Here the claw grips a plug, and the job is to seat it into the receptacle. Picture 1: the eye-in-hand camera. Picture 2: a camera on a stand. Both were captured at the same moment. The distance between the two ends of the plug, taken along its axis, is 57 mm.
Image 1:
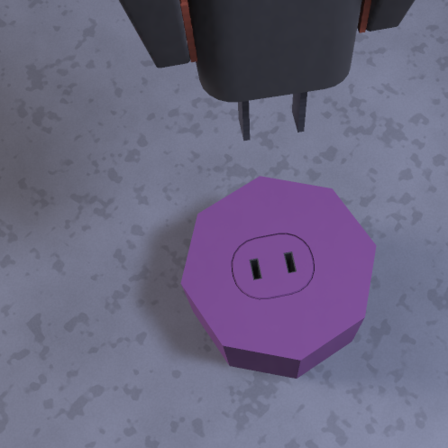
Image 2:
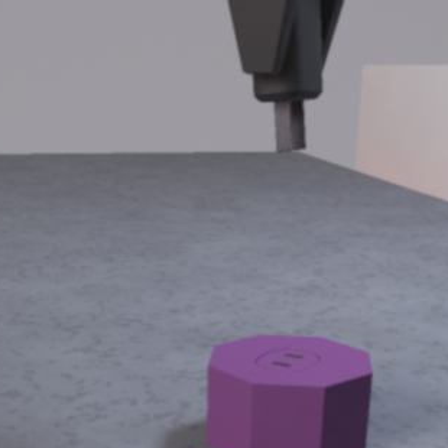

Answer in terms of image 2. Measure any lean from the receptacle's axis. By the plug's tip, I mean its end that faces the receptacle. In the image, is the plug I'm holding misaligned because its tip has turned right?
Yes
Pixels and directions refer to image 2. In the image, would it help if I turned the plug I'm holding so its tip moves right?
No
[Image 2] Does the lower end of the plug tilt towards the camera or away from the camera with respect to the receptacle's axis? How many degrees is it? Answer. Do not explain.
5 degrees towards
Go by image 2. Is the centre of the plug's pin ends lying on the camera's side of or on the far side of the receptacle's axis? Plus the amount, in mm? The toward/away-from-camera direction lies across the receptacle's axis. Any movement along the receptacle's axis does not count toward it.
1 mm to the far side
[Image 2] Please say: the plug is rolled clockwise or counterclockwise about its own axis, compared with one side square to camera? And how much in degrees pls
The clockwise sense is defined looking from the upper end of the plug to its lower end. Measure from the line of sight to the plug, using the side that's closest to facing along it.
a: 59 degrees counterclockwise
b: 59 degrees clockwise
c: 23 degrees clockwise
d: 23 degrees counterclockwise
c
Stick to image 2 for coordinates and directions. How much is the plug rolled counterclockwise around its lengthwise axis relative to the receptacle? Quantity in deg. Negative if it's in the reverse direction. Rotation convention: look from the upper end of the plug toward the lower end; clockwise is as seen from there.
0
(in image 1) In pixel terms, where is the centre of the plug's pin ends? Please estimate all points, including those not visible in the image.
[271, 126]
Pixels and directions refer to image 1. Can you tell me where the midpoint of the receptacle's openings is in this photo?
[272, 265]
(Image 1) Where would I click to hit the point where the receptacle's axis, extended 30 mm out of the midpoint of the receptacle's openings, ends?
[273, 232]
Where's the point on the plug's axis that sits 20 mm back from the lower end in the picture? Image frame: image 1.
[272, 59]
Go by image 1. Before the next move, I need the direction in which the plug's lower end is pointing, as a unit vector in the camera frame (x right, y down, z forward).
[-0.01, 0.39, 0.92]
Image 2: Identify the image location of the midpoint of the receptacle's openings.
[287, 360]
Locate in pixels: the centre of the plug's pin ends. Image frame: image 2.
[291, 150]
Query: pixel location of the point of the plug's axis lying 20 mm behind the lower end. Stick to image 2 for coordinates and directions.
[288, 95]
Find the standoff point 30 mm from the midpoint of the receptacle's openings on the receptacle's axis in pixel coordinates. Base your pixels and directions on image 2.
[291, 289]
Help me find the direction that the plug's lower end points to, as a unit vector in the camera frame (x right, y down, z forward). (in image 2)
[0.09, 0.95, 0.29]
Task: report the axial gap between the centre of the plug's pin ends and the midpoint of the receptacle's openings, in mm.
84
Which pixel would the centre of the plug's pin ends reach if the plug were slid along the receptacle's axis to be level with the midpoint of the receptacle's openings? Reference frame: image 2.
[281, 358]
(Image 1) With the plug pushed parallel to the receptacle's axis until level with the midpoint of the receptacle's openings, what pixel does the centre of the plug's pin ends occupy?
[271, 257]
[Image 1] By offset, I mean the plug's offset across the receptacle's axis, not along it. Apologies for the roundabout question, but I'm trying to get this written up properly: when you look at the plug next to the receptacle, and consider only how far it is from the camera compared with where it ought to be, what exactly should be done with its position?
Move it closer to the camera
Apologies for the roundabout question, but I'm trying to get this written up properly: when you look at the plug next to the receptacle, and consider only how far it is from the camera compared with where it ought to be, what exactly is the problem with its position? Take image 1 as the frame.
It's too far from the camera
